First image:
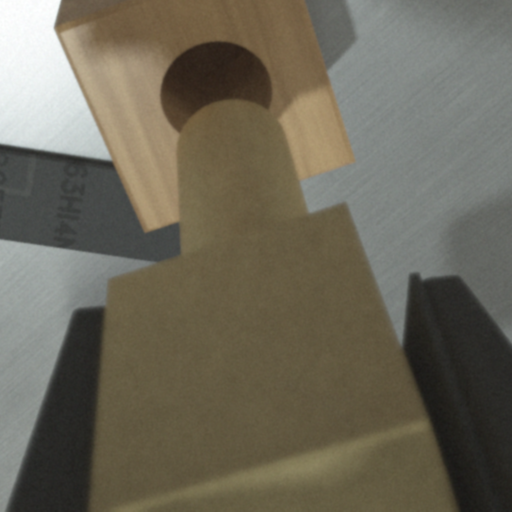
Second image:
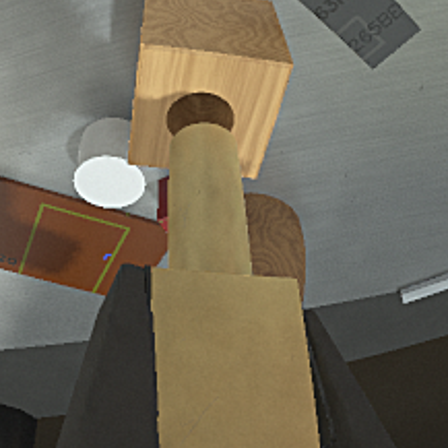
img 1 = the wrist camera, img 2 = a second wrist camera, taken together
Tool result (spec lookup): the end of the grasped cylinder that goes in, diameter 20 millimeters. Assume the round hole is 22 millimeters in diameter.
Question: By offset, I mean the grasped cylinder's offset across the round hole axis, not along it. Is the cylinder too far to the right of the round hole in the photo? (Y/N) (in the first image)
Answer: Y
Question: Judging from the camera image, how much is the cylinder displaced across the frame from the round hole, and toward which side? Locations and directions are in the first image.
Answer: 1.0 mm toward the right
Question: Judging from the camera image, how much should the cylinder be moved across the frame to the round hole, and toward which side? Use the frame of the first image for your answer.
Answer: 1.0 mm toward the left
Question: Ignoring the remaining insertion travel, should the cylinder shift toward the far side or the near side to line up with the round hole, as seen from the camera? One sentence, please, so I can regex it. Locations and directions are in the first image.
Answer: It should shift toward the near side.
